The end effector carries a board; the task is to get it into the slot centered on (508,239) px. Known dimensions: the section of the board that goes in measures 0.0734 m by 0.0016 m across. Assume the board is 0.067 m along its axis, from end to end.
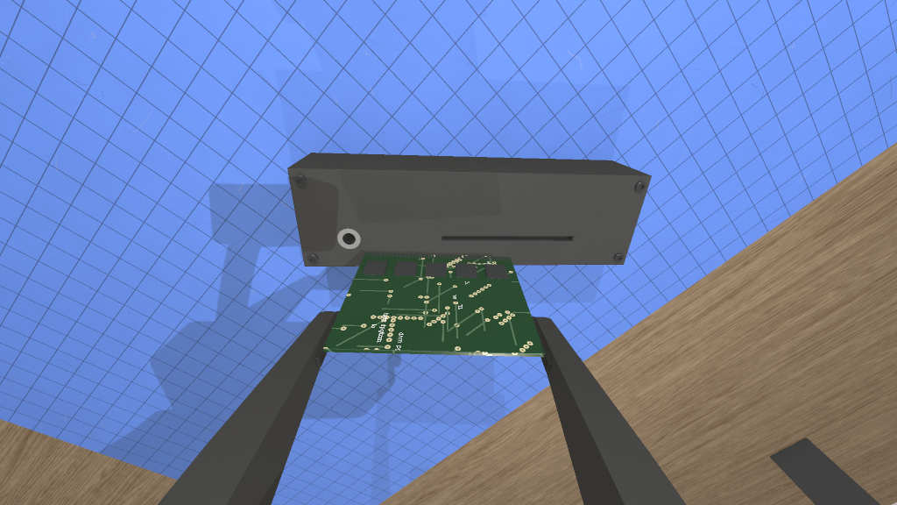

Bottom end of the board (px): [438, 255]
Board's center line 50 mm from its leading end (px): [436, 320]
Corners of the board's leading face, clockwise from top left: [368, 252], [507, 256], [506, 259], [368, 254]
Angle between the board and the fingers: 0°
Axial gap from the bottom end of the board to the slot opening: 14.8 mm
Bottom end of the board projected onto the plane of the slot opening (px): [436, 243]
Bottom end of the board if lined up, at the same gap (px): [515, 251]
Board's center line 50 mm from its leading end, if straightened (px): [446, 317]
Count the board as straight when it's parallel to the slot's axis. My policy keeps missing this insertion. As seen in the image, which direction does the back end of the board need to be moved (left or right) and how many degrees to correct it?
Right, 5 degrees
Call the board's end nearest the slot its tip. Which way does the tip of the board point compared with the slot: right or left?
Right
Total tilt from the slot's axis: 5°
